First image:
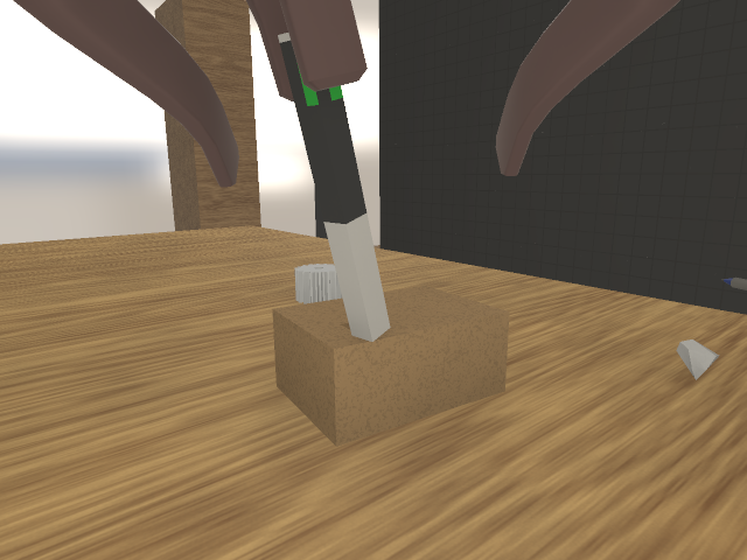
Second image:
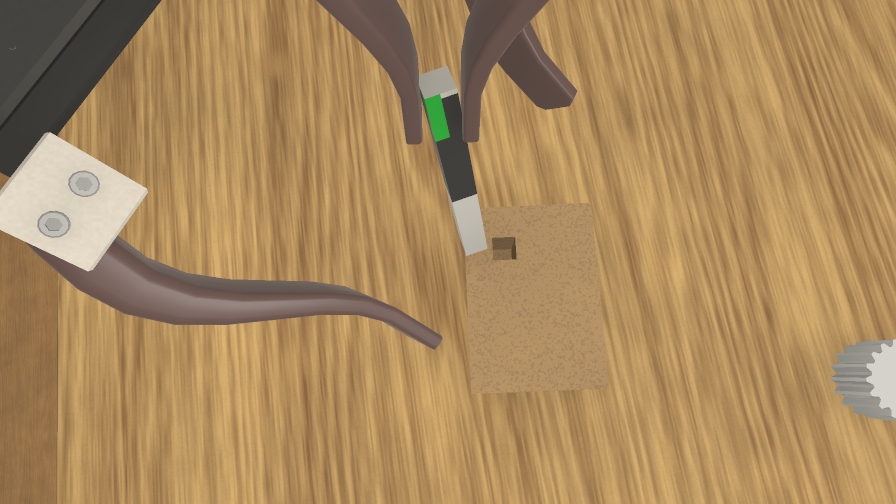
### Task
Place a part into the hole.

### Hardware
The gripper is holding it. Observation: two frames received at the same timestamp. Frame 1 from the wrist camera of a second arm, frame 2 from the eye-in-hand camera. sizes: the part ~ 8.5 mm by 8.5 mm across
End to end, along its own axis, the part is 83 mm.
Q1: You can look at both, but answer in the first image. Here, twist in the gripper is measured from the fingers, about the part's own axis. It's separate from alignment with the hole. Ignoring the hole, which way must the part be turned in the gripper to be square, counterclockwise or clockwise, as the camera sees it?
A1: It must be turned clockwise in the gripper.

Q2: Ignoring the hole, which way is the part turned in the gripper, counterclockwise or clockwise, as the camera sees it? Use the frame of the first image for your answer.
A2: It's turned counterclockwise in the gripper.

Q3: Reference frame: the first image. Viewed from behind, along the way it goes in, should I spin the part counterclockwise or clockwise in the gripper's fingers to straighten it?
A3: clockwise

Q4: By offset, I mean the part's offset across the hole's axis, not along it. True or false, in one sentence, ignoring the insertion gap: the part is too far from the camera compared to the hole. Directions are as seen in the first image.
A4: False, it is not too far from the camera.

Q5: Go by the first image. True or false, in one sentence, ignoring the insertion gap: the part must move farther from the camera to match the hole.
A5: True, it must move farther from the camera.

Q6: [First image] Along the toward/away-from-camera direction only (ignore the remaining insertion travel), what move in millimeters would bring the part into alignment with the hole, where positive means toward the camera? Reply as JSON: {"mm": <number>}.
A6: {"mm": -11.3}

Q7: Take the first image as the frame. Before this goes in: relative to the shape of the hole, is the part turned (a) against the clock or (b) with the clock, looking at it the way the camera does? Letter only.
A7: a

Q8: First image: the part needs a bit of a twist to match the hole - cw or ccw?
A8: cw

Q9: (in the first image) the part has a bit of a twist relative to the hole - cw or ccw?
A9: ccw

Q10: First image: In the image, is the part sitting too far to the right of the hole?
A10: Yes

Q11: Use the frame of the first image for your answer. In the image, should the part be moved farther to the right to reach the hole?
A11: No

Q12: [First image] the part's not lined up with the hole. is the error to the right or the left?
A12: to the right

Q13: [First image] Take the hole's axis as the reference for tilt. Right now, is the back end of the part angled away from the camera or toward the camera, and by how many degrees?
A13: Toward the camera, 13 degrees

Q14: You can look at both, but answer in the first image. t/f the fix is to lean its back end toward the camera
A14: false

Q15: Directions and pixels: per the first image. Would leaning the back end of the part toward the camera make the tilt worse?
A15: Yes

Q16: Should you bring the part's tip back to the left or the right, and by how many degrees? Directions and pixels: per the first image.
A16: The left, 11°
